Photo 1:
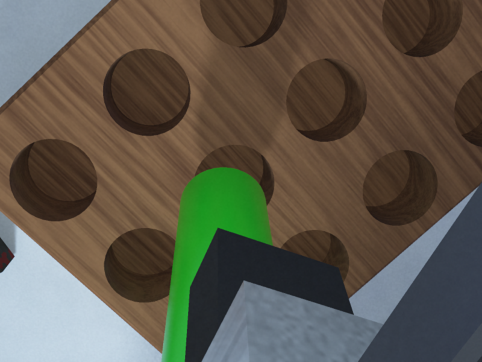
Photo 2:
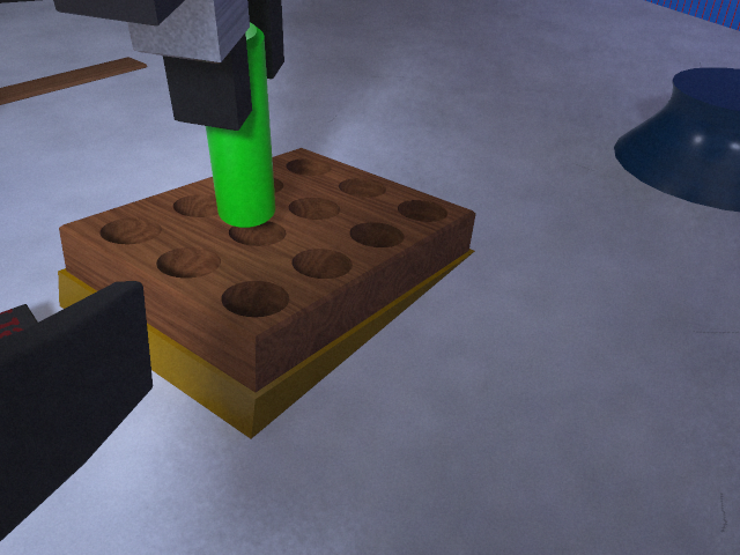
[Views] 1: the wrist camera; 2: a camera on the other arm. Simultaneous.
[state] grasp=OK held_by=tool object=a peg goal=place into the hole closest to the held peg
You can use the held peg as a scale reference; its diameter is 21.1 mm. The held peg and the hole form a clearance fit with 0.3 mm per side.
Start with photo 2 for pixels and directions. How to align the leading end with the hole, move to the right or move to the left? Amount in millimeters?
right, 3.8 mm
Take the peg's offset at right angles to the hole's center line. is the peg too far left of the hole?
yes
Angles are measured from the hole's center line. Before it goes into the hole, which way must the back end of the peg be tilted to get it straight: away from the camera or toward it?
The back end must be tilted 13.5° away from the camera.
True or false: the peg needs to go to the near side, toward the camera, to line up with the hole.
False
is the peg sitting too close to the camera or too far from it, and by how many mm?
too close to the camera, 2.0 mm
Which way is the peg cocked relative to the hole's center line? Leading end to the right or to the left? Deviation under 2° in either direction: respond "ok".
right
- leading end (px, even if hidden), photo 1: (223, 201)
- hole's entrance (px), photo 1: (234, 184)
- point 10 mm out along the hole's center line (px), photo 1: (238, 195)
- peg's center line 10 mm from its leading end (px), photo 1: (223, 223)
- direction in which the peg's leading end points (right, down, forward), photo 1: [-0.04, -0.46, 0.89]
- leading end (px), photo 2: (247, 213)
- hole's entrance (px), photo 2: (257, 232)
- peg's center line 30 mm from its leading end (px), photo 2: (239, 144)
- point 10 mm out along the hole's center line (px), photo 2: (257, 208)
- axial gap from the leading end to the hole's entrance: 9.1 mm
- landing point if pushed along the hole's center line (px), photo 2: (247, 234)
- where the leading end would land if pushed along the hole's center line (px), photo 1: (220, 192)
